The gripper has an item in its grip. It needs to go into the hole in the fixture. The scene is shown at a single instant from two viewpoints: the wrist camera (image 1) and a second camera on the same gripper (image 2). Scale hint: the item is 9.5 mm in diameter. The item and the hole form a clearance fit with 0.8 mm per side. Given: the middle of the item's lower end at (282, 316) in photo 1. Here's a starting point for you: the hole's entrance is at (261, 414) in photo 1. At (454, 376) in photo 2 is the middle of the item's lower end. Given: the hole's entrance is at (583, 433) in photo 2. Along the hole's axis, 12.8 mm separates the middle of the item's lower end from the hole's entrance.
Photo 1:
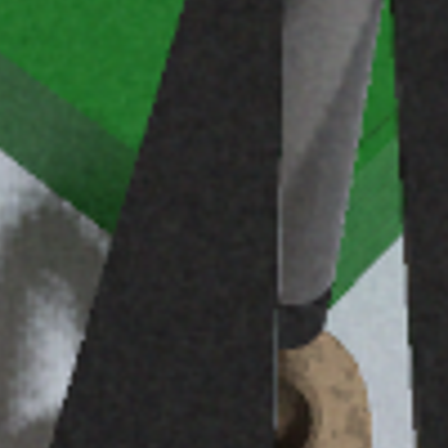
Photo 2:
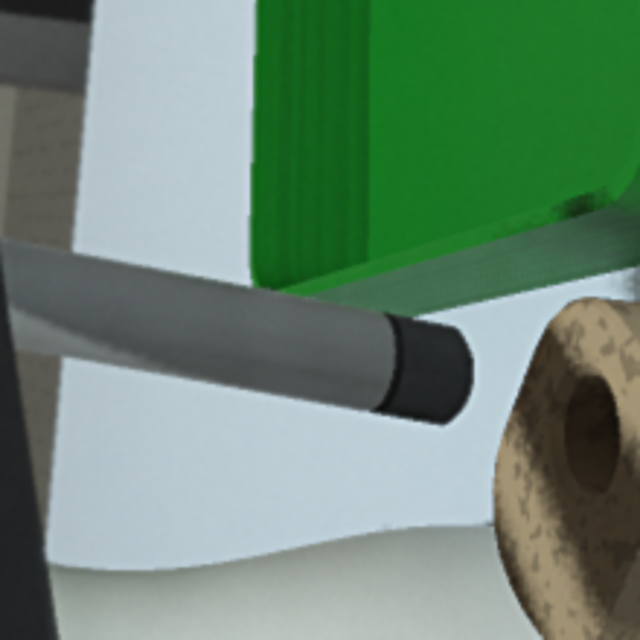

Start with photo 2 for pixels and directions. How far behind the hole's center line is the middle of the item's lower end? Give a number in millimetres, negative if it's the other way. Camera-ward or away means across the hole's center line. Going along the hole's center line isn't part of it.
0.8
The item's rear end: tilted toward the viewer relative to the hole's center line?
yes
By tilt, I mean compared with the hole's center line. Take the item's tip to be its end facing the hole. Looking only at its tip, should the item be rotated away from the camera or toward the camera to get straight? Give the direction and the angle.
Toward the camera, 4°
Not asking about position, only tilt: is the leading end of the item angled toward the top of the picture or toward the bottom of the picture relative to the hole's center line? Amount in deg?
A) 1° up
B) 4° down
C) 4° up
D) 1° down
B
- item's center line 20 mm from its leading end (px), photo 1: (301, 194)
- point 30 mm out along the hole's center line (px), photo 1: (257, 239)
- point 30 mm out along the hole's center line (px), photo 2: (280, 402)
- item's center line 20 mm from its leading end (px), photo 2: (259, 340)
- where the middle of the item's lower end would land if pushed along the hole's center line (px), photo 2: (579, 390)
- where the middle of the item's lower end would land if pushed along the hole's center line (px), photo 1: (283, 387)
